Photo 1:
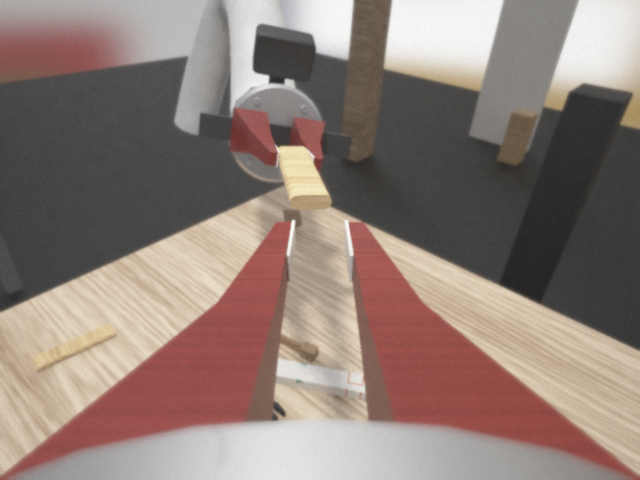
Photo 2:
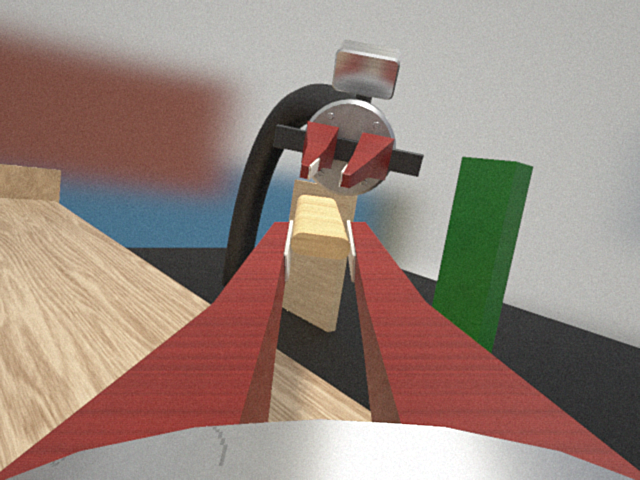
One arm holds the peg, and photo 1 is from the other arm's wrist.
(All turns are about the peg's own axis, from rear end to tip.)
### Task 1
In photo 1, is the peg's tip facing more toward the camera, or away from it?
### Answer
toward
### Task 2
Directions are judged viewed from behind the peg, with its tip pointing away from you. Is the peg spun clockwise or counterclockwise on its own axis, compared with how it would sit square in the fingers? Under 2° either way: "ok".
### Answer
clockwise
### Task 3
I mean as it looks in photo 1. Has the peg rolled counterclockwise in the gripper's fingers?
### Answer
yes
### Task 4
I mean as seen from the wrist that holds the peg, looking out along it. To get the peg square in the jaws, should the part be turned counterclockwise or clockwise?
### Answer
counterclockwise
